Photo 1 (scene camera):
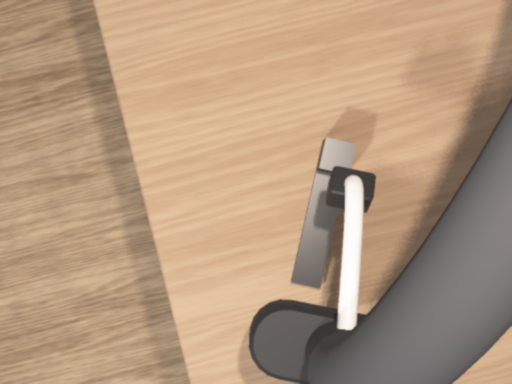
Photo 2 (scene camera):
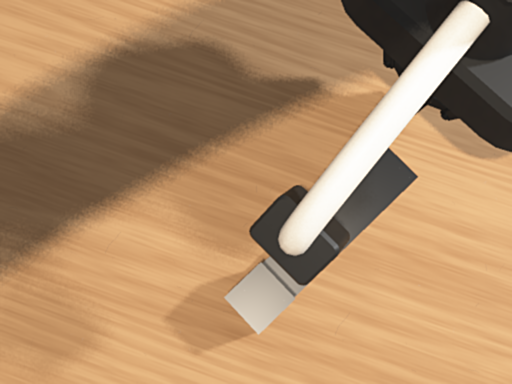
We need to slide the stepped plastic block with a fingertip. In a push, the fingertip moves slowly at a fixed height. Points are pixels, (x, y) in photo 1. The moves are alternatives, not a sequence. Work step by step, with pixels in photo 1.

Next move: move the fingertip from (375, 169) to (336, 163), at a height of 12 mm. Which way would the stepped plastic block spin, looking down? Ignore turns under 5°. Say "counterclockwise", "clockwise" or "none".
Center of mass: (326, 193)
Looking along the push, its line passes 31 mm right of the center of mass.
Pushing on the right turns it counterclockwise.
Answer: counterclockwise

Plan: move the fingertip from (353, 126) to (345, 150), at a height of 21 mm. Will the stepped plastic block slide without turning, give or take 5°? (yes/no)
Center of mass: (326, 193)
Looking along the push, its line passes 4 mm left of the center of mass.
That leaves almost no lever to turn it.
Answer: yes

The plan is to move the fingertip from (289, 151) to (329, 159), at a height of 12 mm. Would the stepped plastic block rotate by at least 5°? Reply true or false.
Center of mass: (326, 193)
Looking along the push, its line passes 32 mm left of the center of mass.
Pushing on the left turns it clockwise.
Answer: true

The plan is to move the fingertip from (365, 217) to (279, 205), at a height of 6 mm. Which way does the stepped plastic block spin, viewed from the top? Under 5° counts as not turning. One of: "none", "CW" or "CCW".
Center of mass: (326, 193)
Looking along the push, its line passes 17 mm left of the center of mass.
Pushing on the left turns it clockwise.
Answer: CW
